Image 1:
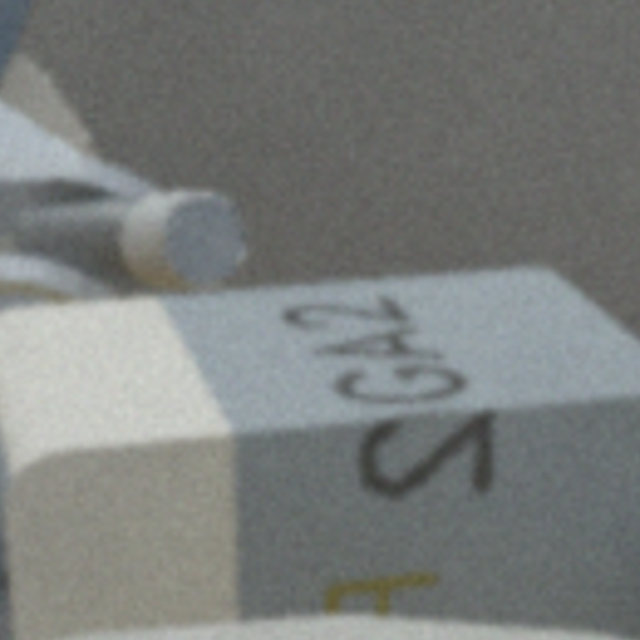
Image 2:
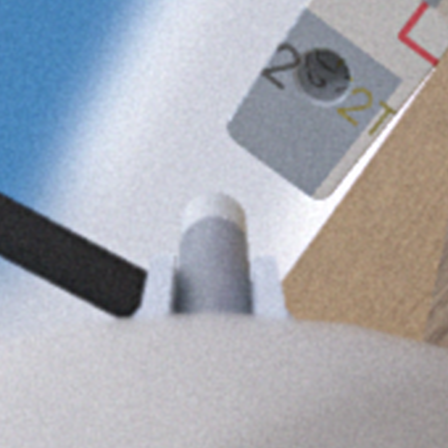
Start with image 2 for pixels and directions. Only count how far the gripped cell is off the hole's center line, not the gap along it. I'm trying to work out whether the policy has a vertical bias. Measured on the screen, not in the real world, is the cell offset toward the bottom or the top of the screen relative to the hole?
Bottom

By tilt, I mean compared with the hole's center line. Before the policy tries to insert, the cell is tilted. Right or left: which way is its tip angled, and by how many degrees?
Left, 21 degrees

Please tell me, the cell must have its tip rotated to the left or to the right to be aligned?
To the right.

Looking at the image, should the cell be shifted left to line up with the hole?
No

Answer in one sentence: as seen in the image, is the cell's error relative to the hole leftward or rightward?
Its error is leftward.

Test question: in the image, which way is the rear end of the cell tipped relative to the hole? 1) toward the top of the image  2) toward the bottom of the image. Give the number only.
1

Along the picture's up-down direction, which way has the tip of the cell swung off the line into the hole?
Downward
